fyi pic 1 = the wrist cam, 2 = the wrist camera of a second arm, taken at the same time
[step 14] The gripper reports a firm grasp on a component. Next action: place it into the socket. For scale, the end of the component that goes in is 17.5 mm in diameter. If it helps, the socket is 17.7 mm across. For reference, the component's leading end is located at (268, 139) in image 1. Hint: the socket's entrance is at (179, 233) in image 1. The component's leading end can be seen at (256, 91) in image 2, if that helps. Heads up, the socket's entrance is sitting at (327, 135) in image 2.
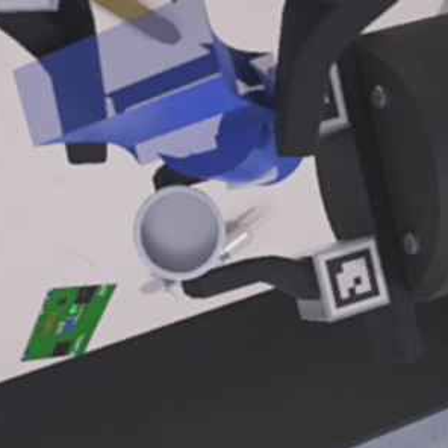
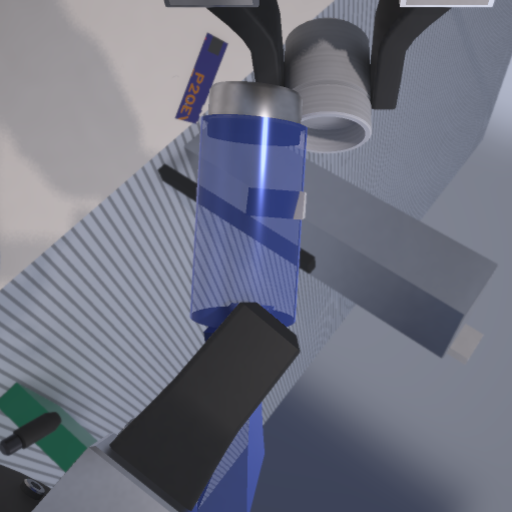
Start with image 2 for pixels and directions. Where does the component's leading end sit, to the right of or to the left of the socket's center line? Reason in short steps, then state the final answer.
Tip at (256, 91), socket at (327, 135)
Gap along the axis ≈ 3.0 mm
Pushed straight in, it lands at (257, 77)
Its miss has a component of 70.1 px to the left
Scale that way ≈ 4.71 px/mm
Offset = 70.1 / 4.71 = 14.9 mm
Final answer: left

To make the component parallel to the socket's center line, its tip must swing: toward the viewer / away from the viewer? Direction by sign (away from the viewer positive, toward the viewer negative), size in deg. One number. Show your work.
If it were straight, the component would be seen about 59° from end-on
It's seen about 79° from end-on
Its tail end leans 79 - 59 = 20° away from the viewer, so its tip points toward the viewer
Final answer: 20

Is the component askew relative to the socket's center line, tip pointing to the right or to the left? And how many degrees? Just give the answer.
4° right

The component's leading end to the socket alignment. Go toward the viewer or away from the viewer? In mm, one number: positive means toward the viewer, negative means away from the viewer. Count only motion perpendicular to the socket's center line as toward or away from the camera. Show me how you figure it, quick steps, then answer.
Tip at (256, 91), socket at (327, 135)
Gap along the axis ≈ 3.0 mm
Pushed straight in, it lands at (257, 77)
Its miss has a component of 55.4 px toward the viewer
Scale that way ≈ 2.41 px/mm
Offset = 55.4 / 2.41 = 23.0 mm
Final answer: -23.0
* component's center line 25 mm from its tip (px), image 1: (235, 125)
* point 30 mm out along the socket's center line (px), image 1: (178, 232)
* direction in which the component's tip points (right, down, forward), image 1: [0.34, -0.21, 0.92]
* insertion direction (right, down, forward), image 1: [0.00, -0.21, 0.98]
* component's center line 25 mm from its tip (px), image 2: (249, 224)
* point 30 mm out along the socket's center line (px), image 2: (328, 259)
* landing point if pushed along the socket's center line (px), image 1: (267, 141)

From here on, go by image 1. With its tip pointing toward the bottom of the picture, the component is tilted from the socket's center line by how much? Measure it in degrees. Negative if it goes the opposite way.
-1

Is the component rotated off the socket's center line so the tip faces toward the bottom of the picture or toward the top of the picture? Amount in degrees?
1° up
